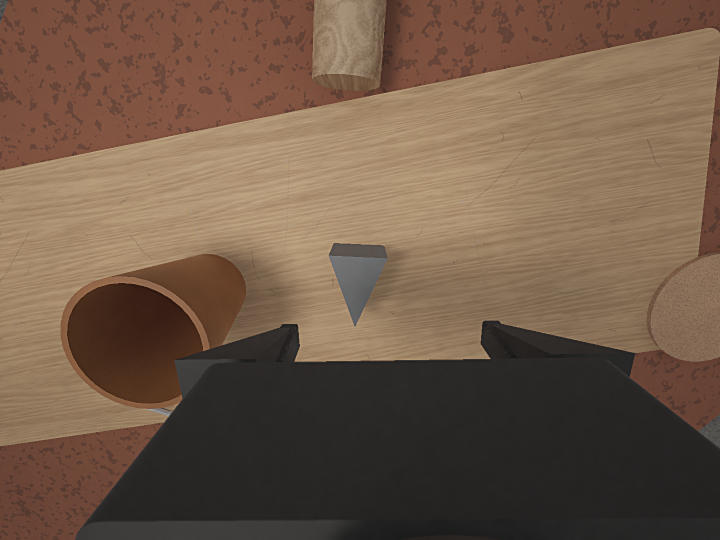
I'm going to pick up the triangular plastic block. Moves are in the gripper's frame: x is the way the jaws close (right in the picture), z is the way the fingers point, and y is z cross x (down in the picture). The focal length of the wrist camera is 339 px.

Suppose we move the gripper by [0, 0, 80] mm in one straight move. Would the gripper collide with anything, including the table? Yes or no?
No

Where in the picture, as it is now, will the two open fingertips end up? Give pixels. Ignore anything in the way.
[321, 279] and [441, 277]
